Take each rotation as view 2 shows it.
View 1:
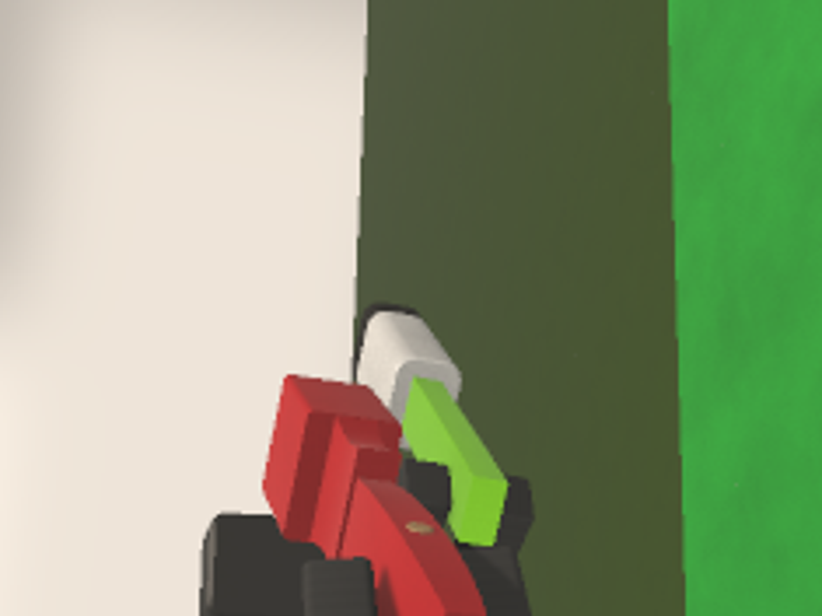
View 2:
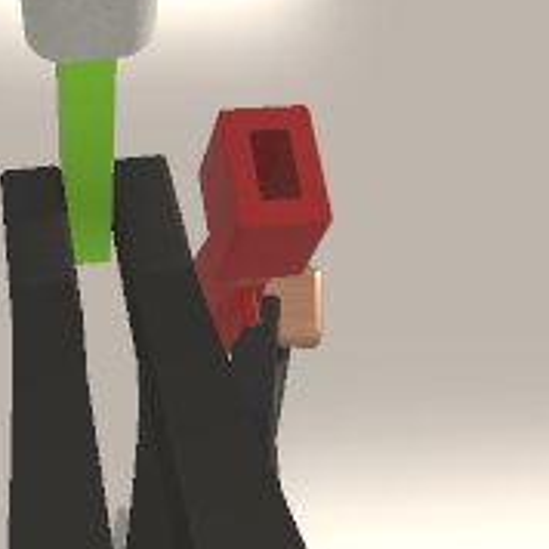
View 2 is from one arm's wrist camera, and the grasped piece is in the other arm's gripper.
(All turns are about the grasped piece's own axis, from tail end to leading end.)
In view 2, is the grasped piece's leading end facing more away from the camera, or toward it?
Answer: Toward
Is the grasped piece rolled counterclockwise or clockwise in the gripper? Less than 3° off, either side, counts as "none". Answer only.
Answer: Counterclockwise
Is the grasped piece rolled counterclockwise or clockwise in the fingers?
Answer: Counterclockwise
